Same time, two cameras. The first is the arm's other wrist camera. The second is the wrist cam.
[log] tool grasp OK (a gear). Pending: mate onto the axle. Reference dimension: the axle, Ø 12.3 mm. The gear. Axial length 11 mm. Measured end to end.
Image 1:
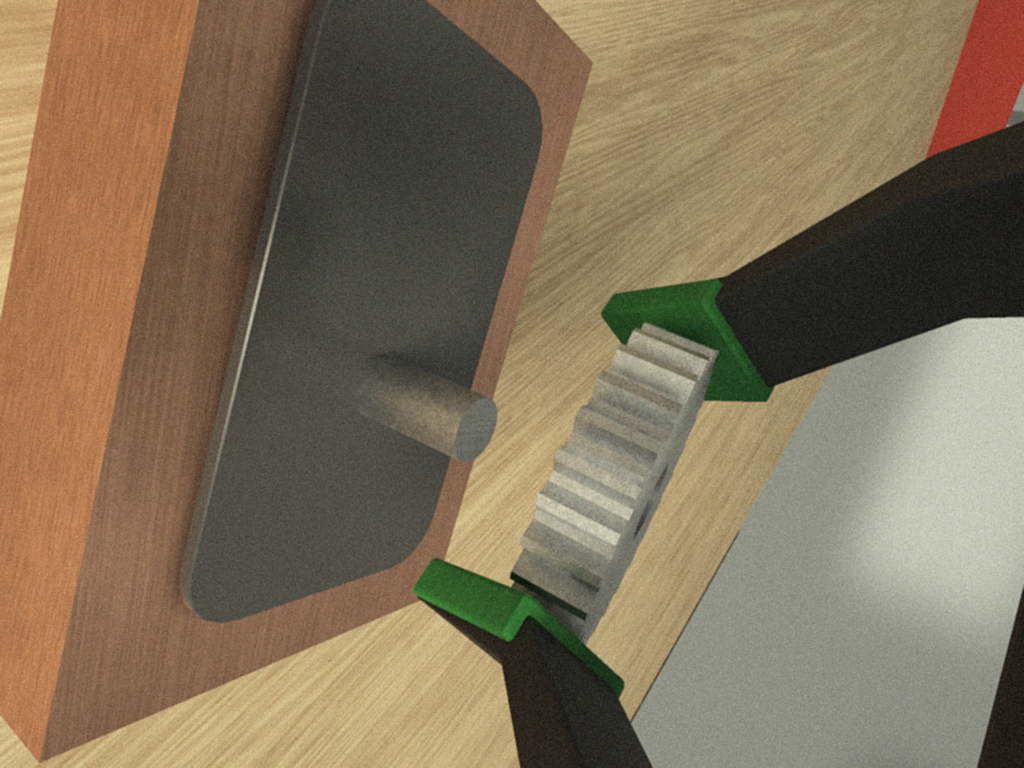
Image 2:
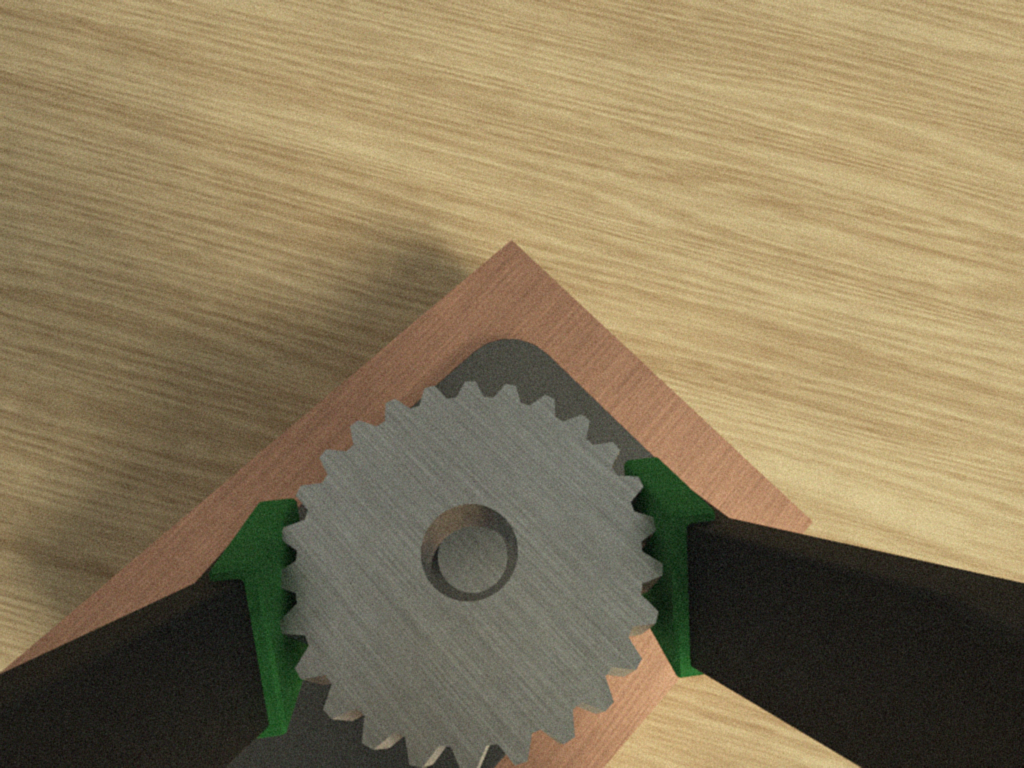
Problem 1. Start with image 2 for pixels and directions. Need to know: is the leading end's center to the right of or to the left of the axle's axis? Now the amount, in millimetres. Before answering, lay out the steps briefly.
Leading end at (474, 569), axle at (472, 556)
Gap along the axis ≈ 22.6 mm
Pushed straight on, it lands at (474, 574)
Its miss has a component of 1.6 px to the right
Scale that way ≈ 5.67 px/mm
Offset = 1.6 / 5.67 = 0.3 mm
So: 0.3 mm right

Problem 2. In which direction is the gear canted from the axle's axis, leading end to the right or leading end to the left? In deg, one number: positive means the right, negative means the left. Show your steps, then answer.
Leading end at (474, 569)
10 mm back along its center line: (469, 552)
If it were straight, that would be at (474, 566)
The difference has a component of 4.6 px to the left
At about 7.69 px/mm, that's 4.6 / 7.69 = 0.6 mm
Its back end leans asin(0.6 / 10) = 3° that way, so its leading end points to the right
So: +3

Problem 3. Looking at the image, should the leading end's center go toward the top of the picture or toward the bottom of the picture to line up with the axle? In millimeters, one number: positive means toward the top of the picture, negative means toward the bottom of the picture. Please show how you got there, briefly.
Leading end at (474, 569), axle at (472, 556)
Gap along the axis ≈ 22.6 mm
Pushed straight on, it lands at (474, 574)
Its miss has a component of 17.9 px toward the bottom of the picture
Scale that way ≈ 5.86 px/mm
Offset = 17.9 / 5.86 = 3.1 mm
So: +3.1

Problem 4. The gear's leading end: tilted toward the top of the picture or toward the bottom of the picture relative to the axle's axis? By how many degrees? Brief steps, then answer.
Leading end at (474, 569)
10 mm back along its center line: (469, 552)
If it were straight, that would be at (474, 566)
The difference has a component of 13.9 px toward the top of the picture
At about 7.92 px/mm, that's 13.9 / 7.92 = 1.8 mm
Its back end leans asin(1.8 / 10) = 10° that way, so its leading end points toward the bottom of the picture
So: 10 deg down
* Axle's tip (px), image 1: (476, 430)
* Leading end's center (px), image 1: (586, 470)
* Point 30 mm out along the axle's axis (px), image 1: (630, 498)
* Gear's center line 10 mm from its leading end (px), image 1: (645, 499)
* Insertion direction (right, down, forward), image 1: [-0.82, -0.32, 0.48]
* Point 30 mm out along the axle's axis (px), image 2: (472, 544)
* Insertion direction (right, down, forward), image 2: [-0.05, 0.30, 0.95]
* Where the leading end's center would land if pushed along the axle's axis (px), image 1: (472, 420)

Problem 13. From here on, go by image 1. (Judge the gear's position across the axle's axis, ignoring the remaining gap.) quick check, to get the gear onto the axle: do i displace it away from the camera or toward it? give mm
away from the camera, 2.8 mm

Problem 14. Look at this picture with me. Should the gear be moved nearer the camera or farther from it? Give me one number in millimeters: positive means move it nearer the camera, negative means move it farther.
-2.8 mm
